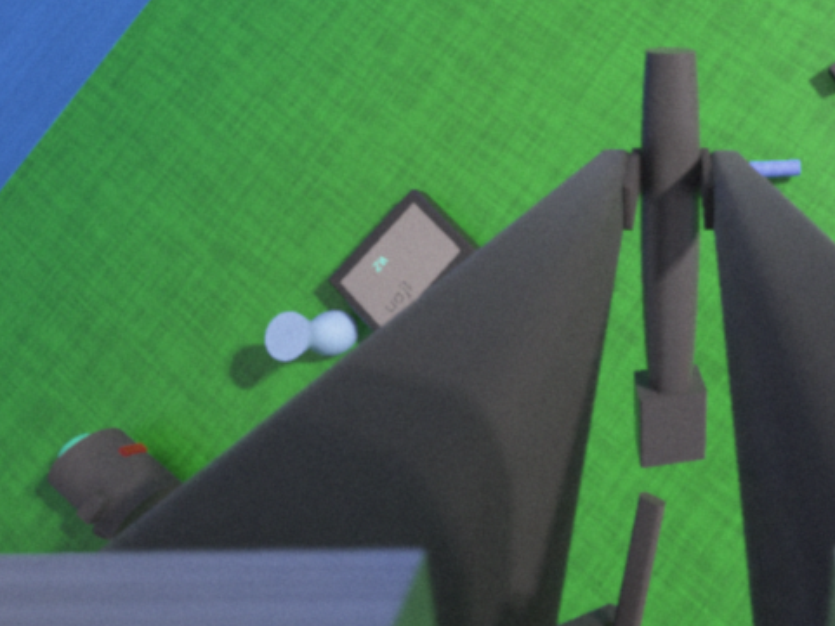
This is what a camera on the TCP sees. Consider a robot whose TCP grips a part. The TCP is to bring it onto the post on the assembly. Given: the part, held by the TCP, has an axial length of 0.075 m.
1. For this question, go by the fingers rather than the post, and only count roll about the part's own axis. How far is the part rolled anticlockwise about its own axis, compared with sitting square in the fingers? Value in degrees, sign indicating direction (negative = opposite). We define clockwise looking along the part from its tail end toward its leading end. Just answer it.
11
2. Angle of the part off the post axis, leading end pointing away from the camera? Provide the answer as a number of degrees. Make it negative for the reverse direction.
15
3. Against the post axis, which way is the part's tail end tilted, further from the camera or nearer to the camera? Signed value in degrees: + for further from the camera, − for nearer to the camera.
-15
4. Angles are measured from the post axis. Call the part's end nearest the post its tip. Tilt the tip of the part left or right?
Left
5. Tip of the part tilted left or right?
Right
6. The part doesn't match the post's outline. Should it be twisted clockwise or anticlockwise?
clockwise
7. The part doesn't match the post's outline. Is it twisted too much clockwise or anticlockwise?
anticlockwise
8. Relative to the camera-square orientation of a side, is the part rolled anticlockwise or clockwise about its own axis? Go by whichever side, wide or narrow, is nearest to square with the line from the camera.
Anticlockwise
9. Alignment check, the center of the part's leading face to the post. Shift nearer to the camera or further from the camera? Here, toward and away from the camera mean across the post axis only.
Nearer
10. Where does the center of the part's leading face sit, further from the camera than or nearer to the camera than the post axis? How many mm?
3 mm further
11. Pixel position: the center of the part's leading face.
[669, 448]
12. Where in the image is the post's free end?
[652, 498]
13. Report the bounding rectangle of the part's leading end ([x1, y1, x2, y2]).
[633, 428, 706, 470]
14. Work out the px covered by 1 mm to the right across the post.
5.4
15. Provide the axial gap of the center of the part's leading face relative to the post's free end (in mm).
9
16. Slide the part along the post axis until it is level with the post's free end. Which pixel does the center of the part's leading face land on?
[660, 492]
